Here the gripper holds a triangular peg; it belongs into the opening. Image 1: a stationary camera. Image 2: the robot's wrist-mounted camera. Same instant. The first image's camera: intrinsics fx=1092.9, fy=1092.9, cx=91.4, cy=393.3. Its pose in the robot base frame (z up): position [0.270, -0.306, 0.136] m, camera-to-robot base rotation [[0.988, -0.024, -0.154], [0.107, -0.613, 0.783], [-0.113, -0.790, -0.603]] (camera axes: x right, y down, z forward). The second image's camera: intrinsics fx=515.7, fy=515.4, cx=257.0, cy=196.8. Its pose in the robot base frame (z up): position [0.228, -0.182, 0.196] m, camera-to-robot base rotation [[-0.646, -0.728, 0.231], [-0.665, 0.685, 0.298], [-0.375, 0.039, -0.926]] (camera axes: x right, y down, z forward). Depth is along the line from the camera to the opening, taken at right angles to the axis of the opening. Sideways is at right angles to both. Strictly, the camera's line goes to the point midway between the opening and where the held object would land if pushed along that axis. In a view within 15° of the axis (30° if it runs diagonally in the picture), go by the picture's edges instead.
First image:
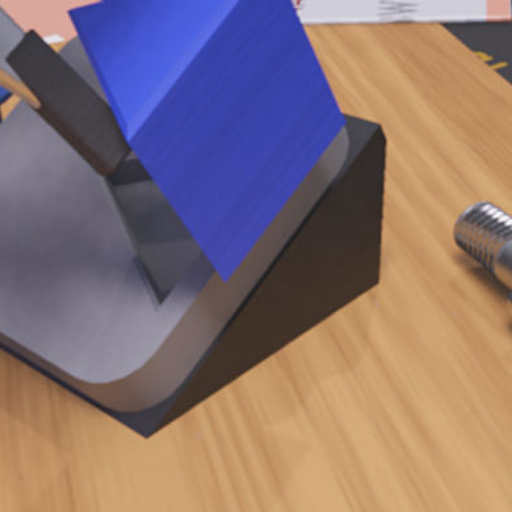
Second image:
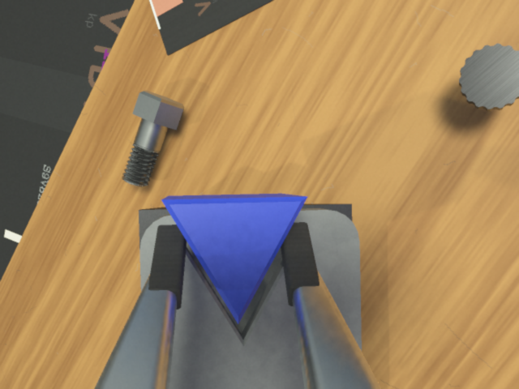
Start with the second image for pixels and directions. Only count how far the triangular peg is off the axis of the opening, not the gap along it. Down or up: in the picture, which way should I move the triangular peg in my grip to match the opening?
down
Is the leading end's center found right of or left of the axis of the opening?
Left
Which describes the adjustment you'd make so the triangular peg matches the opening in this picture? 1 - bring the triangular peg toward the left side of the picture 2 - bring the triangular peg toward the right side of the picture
2
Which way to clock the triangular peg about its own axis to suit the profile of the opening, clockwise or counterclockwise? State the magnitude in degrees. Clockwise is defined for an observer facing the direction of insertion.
0°
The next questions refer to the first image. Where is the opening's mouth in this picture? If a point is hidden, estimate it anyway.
[178, 195]
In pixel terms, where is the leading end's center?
[244, 188]
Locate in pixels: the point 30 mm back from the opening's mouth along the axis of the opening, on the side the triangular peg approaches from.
[111, 96]
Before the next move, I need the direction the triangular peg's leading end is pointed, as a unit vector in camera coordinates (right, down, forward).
[0.46, 0.46, 0.76]
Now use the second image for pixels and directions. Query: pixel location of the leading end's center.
[226, 226]
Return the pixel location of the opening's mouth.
[241, 268]
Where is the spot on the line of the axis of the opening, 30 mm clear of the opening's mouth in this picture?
[251, 285]
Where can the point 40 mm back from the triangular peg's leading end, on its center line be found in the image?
[236, 239]
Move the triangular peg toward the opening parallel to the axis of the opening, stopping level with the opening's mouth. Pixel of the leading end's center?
[225, 226]
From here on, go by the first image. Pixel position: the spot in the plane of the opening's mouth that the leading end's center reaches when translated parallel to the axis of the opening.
[248, 196]
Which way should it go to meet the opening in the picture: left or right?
Left
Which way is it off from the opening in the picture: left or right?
Right
